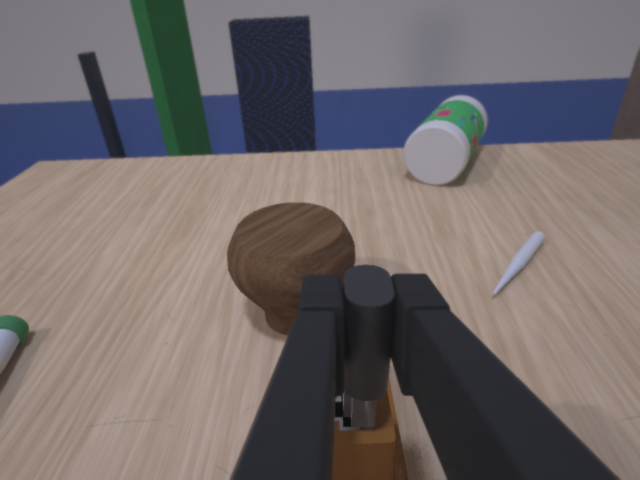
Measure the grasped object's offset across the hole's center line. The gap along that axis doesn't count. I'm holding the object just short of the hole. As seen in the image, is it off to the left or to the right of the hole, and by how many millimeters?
To the right, 2.4 mm

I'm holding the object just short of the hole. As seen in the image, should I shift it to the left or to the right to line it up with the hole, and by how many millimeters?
To the left, 2.4 mm

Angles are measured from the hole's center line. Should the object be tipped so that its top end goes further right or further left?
left

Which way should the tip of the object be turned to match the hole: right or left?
Right

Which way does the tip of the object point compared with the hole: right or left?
Left

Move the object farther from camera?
Yes

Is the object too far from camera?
No
